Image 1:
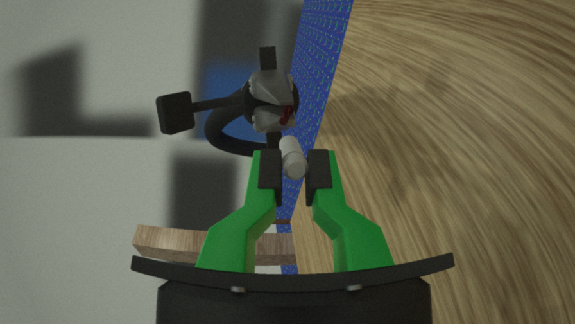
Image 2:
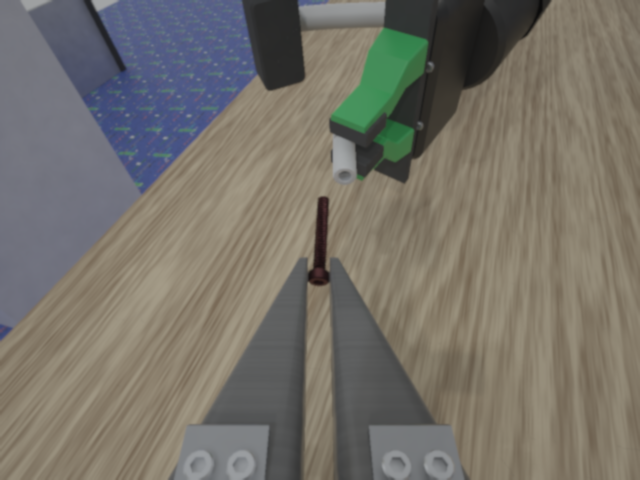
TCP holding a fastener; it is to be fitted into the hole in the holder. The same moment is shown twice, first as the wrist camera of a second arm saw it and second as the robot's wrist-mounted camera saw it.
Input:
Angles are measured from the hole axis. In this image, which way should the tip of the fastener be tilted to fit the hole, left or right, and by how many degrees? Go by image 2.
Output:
Left, 2.2 degrees

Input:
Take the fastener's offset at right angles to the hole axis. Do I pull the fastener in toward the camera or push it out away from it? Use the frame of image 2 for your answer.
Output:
Push it out away from the camera, 1.5 mm.

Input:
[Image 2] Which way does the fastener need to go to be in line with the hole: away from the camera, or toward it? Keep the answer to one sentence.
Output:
It needs to go away from the camera.

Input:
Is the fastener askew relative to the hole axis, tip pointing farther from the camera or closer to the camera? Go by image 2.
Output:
Closer

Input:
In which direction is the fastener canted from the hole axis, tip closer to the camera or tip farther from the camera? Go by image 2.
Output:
Closer
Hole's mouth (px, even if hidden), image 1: [288, 144]
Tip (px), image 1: [283, 121]
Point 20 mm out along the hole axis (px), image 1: [285, 134]
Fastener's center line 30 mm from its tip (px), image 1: [287, 110]
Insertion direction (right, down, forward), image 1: [0.09, 0.39, -0.92]
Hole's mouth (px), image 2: [344, 176]
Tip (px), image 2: [323, 199]
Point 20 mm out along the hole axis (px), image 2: [345, 210]
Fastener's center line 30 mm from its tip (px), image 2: [319, 266]
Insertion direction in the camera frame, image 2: [0.02, -0.76, 0.65]
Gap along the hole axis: 15.1 mm
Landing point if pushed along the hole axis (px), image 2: [324, 174]
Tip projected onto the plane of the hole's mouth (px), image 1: [285, 127]
